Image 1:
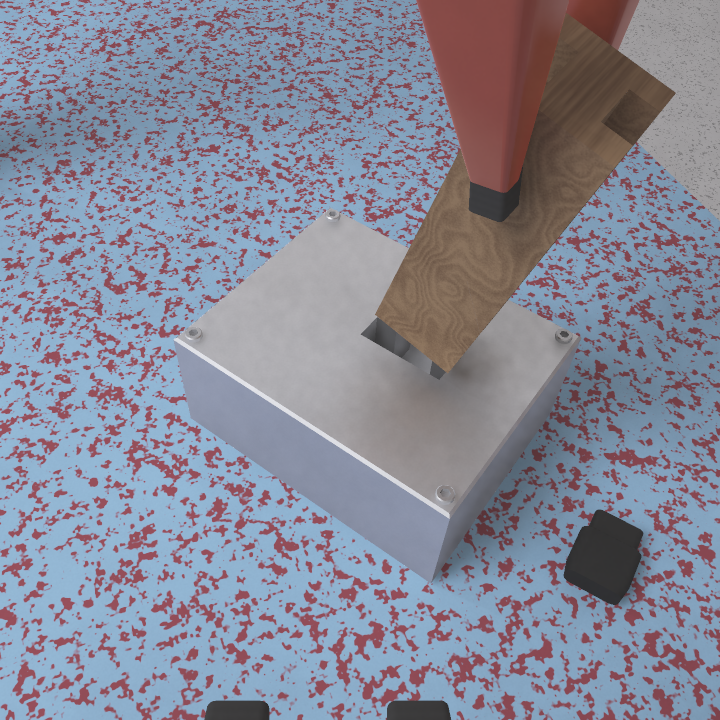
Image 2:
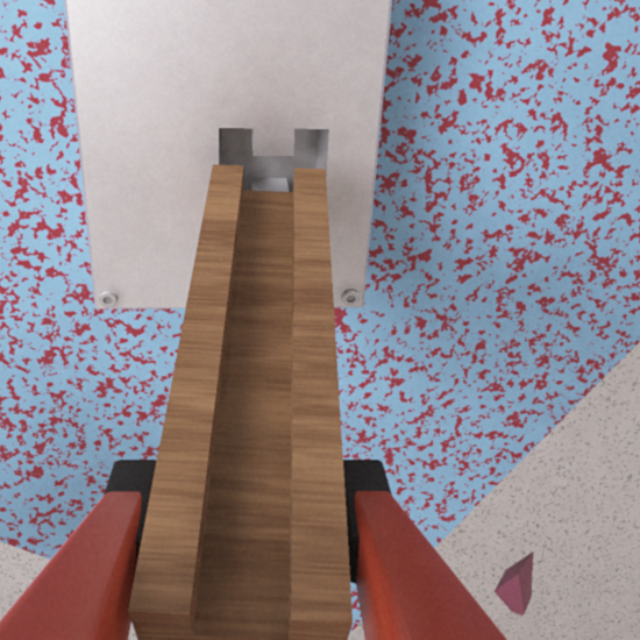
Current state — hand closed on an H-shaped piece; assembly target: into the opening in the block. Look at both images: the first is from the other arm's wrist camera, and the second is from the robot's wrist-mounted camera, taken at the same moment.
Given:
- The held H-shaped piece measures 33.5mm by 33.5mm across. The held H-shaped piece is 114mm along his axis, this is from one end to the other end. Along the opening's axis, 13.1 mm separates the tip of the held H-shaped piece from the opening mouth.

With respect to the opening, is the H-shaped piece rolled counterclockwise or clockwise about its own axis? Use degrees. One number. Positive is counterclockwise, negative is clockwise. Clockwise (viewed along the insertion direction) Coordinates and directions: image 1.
0
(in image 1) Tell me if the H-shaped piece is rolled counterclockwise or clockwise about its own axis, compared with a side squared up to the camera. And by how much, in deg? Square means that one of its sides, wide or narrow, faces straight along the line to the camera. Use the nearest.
Clockwise, 6 degrees
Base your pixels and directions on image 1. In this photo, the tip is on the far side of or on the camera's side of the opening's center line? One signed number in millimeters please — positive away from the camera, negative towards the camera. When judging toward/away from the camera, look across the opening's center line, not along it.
-4
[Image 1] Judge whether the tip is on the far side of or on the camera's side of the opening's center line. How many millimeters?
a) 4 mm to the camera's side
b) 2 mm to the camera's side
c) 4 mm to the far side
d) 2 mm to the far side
a
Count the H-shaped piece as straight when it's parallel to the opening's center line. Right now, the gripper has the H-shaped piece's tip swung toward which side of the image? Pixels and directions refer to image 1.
Left
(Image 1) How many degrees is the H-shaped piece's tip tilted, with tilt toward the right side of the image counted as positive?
-13°
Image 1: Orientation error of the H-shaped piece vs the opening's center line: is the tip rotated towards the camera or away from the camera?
Away
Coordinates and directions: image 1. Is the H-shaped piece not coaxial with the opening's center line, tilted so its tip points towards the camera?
No
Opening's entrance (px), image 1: (424, 328)
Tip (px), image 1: (436, 314)
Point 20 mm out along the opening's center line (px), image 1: (430, 292)
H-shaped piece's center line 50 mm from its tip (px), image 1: (487, 238)
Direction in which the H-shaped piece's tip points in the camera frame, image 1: [-0.22, 0.42, 0.88]
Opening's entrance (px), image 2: (272, 180)
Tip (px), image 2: (267, 210)
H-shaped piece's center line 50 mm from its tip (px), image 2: (259, 339)
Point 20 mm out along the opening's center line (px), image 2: (276, 204)
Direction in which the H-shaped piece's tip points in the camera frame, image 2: [0.04, -0.62, 0.78]
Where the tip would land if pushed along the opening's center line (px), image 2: (266, 194)
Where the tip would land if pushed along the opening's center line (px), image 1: (432, 337)
